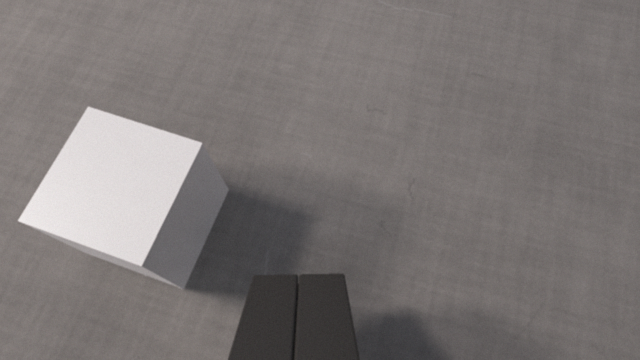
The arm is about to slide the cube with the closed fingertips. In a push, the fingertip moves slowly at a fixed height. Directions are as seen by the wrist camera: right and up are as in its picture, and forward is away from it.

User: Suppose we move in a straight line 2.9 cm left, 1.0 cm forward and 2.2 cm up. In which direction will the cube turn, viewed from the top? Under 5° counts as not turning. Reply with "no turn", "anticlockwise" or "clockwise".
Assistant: anticlockwise

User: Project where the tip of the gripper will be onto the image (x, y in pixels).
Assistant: (174, 197)
